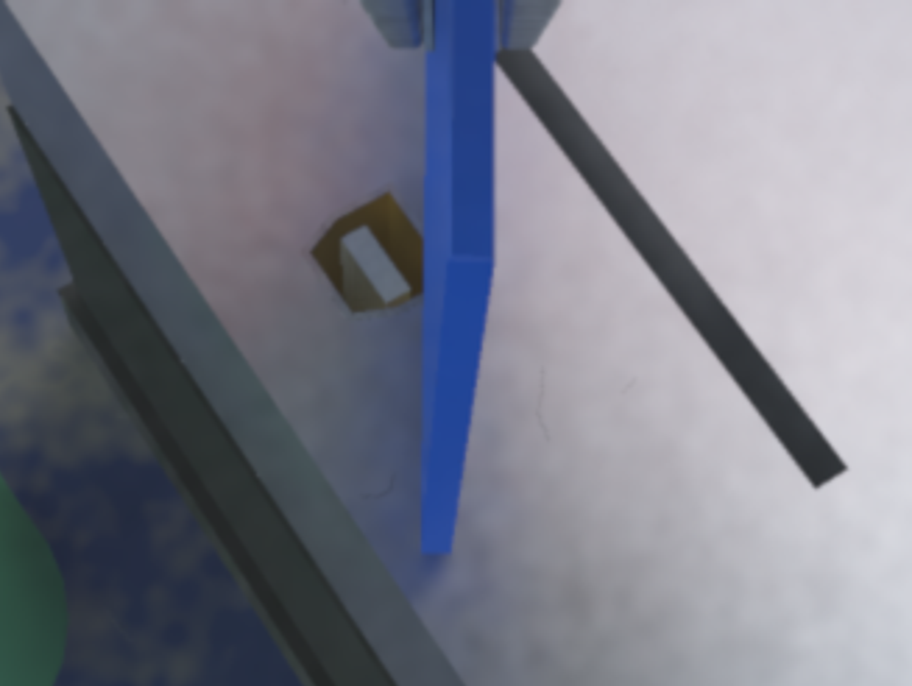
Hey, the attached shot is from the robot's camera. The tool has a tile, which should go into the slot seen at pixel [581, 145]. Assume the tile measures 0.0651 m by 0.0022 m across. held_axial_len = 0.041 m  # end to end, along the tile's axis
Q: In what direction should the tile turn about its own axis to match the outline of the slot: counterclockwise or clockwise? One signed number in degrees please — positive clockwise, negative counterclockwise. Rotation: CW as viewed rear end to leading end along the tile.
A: -33
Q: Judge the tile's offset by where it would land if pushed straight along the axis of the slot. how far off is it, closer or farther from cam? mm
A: closer, 3.0 mm
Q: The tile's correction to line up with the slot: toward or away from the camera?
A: Away
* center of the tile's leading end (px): (438, 154)
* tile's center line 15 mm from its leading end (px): (448, 23)
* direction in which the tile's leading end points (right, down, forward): [-0.07, 0.25, 0.97]
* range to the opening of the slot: 12.3 cm
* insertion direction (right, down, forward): [-0.07, 0.26, 0.96]
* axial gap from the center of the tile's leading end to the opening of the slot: 0.6 mm
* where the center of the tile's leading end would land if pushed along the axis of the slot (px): (438, 158)
